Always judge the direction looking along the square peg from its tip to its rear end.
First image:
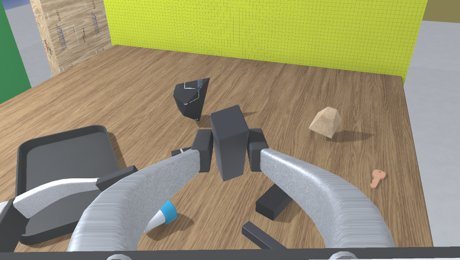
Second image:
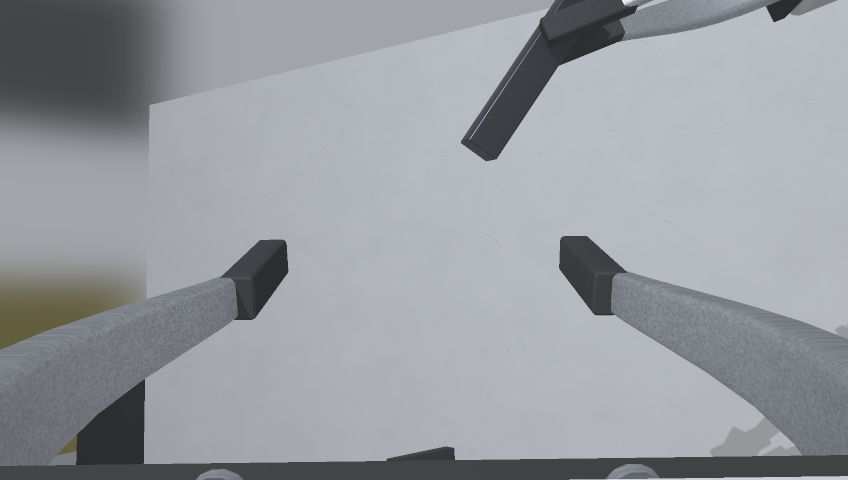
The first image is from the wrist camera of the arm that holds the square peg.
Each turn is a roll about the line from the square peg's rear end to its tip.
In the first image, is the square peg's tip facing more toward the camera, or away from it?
Away

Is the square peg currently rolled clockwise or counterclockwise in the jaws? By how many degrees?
Clockwise, 19.6 degrees

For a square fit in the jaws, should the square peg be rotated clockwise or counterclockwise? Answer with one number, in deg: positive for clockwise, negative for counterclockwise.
-19.6
